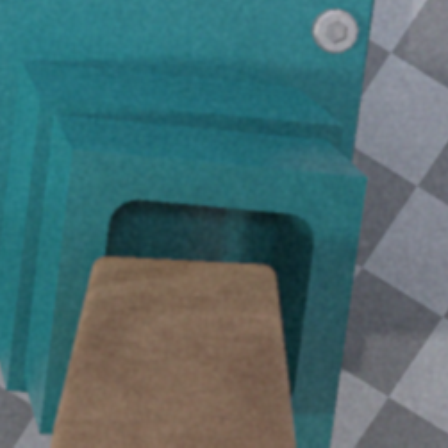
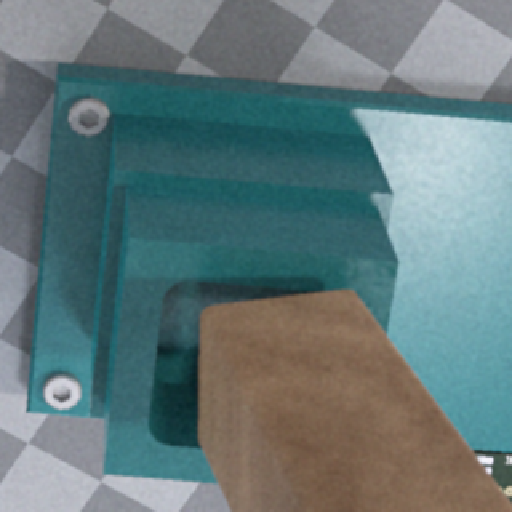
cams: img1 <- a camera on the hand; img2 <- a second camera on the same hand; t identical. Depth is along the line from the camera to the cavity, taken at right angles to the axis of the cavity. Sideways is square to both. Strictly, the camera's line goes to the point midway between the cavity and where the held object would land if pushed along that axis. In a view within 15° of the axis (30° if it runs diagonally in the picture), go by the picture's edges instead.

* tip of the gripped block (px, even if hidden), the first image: x=182, y=346
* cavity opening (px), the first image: x=202, y=306
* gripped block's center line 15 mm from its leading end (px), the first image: x=180, y=392
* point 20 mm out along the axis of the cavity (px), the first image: x=241, y=371
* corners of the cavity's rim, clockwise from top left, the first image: x=111, y=196, x=318, y=216, x=291, y=414, x=87, y=396
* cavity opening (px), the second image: x=247, y=370
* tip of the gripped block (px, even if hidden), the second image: x=275, y=365
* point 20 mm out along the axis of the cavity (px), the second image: x=261, y=456
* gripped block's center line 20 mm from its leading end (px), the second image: x=328, y=455
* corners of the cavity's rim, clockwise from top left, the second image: x=165, y=278, x=353, y=294, x=327, y=458, x=145, y=444
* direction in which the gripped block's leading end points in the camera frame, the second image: [-0.23, -0.33, 0.92]
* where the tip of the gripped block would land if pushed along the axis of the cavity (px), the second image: x=272, y=348
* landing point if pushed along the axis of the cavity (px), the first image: x=175, y=332
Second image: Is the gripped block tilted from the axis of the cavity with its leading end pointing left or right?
left
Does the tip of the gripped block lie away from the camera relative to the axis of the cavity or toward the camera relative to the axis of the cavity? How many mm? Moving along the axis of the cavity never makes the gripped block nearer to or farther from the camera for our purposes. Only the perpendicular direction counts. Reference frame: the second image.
2.6 mm toward
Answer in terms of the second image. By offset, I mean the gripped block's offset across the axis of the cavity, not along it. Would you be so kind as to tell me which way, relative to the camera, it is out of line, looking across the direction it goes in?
Toward the camera
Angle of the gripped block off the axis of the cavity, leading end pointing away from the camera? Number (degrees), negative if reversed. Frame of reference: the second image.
-4
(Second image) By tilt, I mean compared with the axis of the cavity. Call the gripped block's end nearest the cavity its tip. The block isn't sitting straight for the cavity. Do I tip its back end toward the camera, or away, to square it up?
Toward
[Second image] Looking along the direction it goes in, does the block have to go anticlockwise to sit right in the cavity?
No
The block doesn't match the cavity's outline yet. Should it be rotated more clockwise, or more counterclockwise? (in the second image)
It should be rotated more clockwise.
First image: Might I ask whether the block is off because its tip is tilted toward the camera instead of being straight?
No
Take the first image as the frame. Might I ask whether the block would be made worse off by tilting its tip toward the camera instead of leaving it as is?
No
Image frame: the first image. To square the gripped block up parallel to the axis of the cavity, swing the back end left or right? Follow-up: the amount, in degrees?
10 deg right
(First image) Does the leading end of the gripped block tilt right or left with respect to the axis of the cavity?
right
